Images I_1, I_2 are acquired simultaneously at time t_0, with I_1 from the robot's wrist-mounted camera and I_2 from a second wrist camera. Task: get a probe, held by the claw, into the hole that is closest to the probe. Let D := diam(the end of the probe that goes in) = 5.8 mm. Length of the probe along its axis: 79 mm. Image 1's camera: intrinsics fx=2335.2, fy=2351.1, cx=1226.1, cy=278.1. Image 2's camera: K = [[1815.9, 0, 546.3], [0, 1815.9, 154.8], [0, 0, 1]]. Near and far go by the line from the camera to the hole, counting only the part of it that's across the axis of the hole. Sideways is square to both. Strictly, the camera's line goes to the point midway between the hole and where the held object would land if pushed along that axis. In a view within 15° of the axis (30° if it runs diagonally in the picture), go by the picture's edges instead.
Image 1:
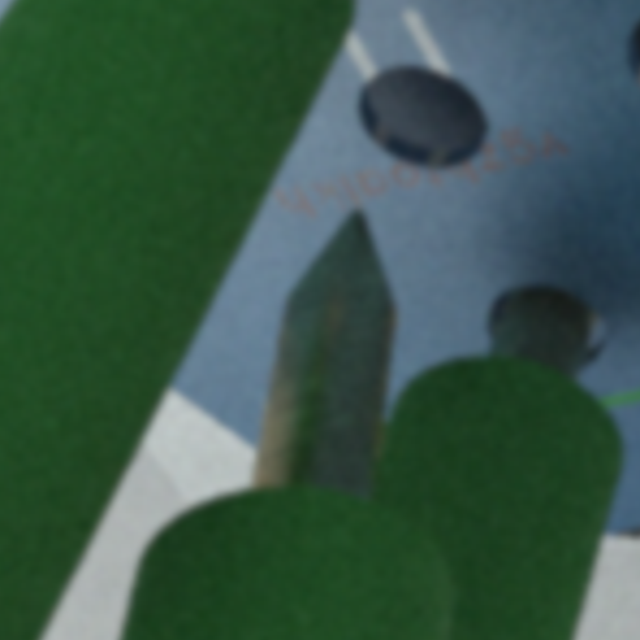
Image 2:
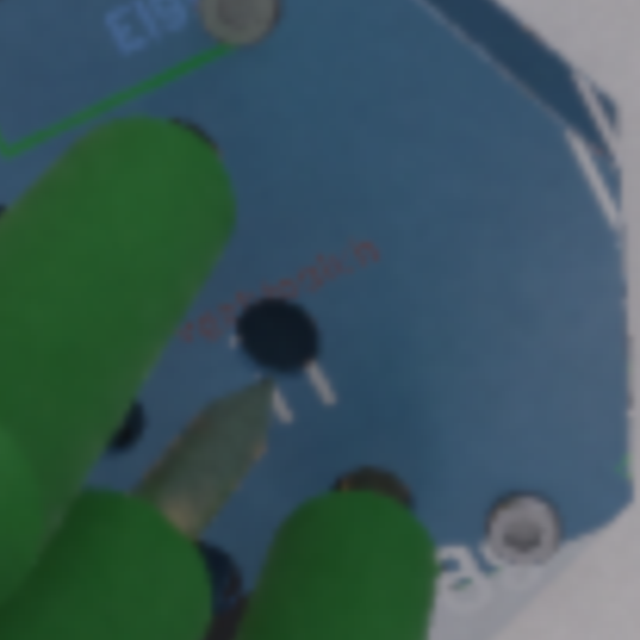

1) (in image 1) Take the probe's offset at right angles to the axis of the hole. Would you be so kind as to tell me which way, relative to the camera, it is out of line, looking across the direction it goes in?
Away from the camera
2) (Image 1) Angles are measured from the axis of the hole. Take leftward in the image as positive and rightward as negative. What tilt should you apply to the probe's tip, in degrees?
-9°
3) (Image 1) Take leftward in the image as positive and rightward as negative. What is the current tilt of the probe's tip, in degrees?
9°
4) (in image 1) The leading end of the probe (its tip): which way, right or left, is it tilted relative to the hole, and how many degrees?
Left, 9°
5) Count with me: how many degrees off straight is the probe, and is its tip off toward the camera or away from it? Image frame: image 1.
6 degrees, away from the camera.
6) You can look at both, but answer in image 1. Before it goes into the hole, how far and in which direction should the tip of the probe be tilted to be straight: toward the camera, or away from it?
6° toward the camera
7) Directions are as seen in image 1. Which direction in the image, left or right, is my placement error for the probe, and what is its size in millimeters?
Left, 1.1 mm
